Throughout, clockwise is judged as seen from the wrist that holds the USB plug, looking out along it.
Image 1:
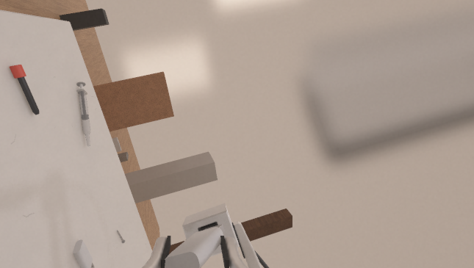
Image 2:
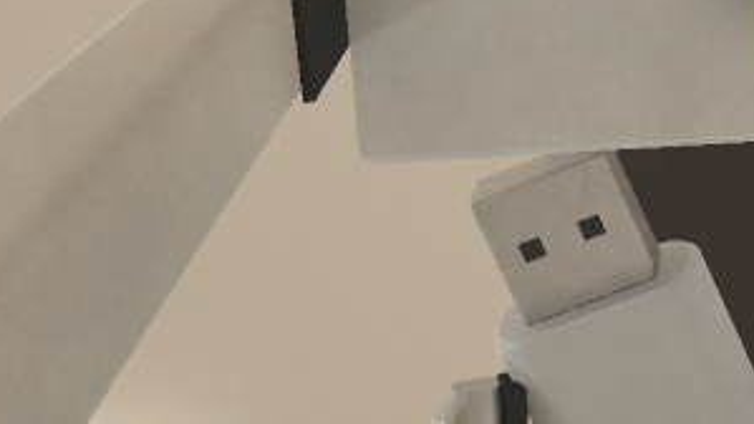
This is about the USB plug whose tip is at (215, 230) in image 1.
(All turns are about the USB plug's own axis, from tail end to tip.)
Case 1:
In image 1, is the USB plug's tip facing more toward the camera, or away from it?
Away
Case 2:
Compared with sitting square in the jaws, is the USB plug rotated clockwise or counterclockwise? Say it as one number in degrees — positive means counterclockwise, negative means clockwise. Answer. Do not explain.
20.3
